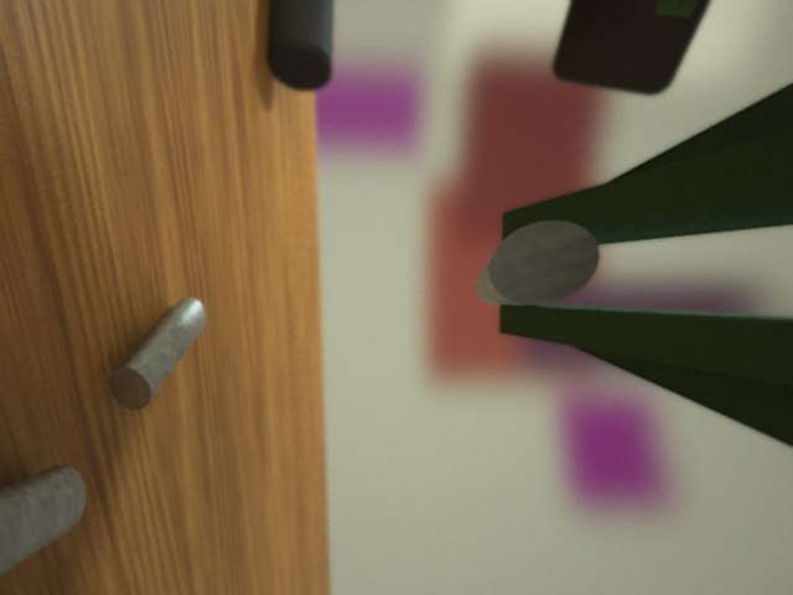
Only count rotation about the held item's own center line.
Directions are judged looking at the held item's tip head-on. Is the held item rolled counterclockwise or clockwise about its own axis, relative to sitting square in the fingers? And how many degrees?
Clockwise, 19.0°

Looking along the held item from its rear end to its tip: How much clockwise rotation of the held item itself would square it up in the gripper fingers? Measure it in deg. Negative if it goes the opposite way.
+19.0
